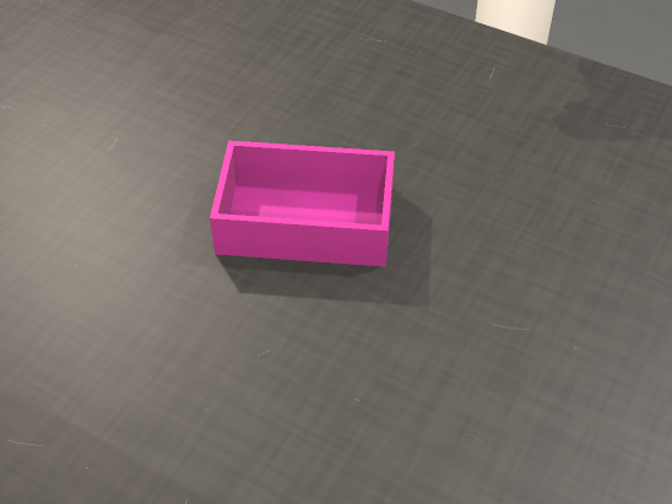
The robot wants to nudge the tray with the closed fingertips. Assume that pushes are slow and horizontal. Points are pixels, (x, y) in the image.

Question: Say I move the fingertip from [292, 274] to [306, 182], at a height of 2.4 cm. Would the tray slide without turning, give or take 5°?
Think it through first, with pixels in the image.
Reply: In the image, it goes mostly up.
The center of mass is at [305, 206]. Projected to the push's height, it's at [305, 192].
The push's line passes through the center of mass.
Pushing up, through the center of mass, slides it with almost no turn.
Answer: Yes
